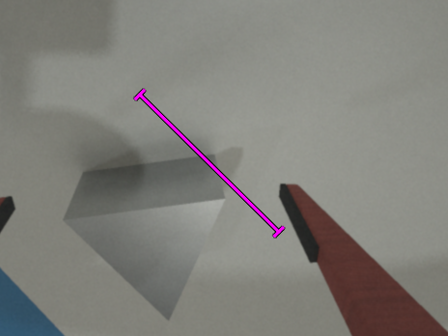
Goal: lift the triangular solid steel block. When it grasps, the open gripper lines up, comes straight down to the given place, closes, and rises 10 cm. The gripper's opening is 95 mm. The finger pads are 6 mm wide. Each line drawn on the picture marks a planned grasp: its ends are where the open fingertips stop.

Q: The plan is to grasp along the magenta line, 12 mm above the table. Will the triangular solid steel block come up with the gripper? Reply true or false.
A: false
